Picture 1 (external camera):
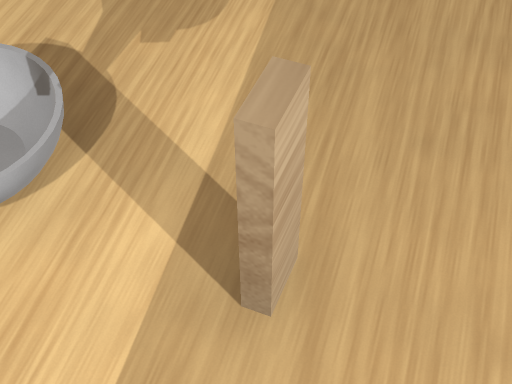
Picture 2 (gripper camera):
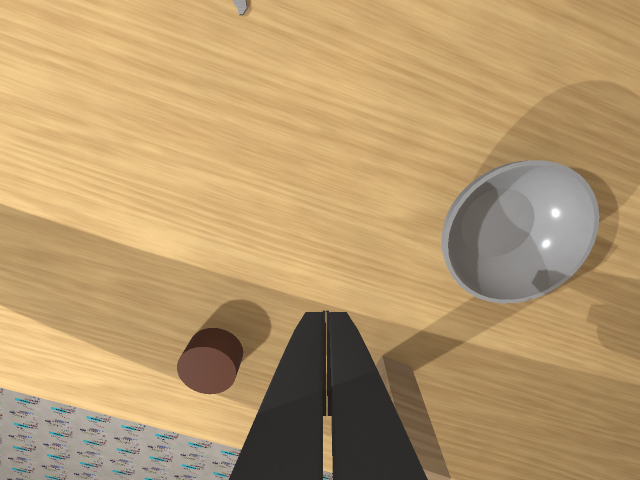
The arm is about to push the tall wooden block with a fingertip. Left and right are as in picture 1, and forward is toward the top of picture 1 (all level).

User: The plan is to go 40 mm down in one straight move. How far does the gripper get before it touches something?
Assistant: All the way
